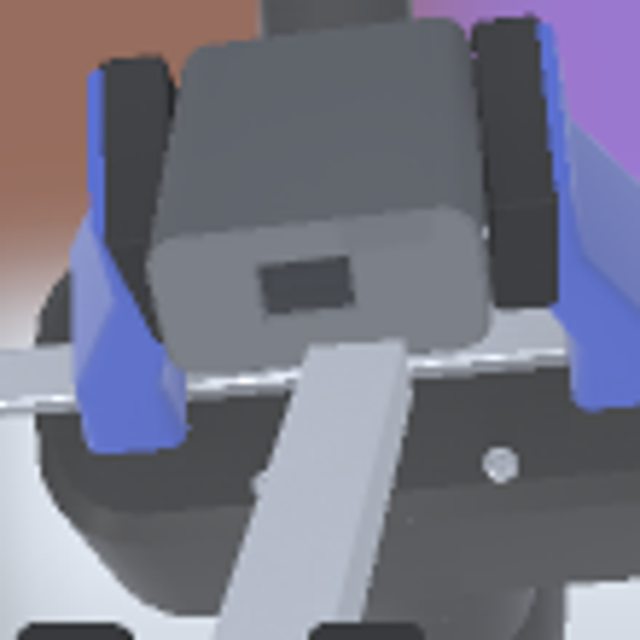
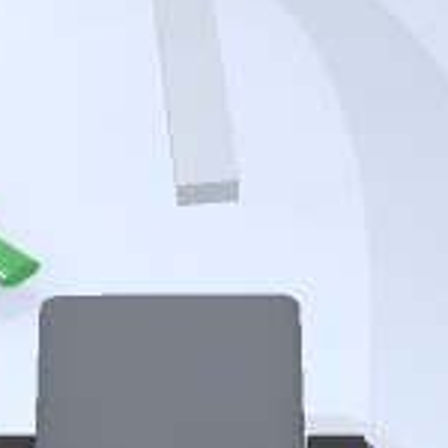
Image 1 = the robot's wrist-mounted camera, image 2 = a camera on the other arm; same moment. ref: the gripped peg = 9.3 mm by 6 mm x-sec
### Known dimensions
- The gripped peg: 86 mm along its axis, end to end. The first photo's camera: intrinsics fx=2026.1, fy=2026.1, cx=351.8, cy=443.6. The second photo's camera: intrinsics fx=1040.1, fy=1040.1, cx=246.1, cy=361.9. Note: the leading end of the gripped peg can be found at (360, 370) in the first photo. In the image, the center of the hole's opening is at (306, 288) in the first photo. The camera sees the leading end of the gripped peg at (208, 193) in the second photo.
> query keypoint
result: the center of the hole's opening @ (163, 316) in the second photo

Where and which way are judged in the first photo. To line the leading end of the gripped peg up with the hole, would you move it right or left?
left
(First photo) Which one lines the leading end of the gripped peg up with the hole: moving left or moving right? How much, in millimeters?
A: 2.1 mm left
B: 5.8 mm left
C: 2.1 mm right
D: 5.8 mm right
B
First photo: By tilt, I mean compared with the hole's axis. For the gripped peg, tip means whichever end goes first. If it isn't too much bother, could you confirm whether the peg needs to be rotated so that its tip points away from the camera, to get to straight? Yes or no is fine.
No
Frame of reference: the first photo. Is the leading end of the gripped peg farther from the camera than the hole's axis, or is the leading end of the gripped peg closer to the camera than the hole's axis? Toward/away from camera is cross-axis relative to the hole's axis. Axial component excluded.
closer
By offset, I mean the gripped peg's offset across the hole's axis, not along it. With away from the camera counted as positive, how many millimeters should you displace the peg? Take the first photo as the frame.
4.4 mm
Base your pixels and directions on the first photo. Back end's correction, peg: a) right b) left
a
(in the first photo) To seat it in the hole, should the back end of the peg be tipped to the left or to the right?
right
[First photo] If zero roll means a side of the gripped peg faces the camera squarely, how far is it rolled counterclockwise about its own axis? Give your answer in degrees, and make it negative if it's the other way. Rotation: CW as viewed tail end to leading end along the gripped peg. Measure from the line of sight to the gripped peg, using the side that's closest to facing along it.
22
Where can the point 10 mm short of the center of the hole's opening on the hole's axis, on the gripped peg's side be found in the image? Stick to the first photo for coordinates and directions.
(303, 343)
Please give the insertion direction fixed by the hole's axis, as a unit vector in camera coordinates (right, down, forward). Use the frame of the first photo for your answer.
[0.02, -0.61, 0.79]
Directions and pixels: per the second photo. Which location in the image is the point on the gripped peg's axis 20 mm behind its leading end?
(194, 84)
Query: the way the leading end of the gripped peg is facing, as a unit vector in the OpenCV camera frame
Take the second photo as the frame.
[0.13, 0.92, -0.38]
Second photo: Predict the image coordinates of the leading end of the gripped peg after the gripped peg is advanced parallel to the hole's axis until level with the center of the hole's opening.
(209, 322)
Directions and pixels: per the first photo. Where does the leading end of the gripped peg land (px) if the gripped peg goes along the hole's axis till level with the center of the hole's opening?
(363, 256)
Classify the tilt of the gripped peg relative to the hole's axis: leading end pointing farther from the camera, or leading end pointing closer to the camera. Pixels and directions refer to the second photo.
closer
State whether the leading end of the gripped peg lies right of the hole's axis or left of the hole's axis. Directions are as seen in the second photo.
right
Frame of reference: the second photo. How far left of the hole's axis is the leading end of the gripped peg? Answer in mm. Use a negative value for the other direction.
-6.6
